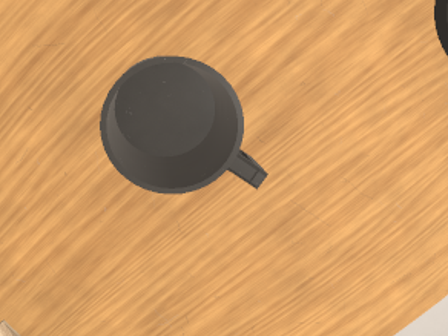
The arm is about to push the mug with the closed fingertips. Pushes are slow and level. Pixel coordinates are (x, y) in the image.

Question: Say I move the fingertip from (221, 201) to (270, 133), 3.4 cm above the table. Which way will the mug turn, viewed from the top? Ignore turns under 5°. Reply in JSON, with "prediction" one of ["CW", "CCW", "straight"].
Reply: {"prediction": "CCW"}
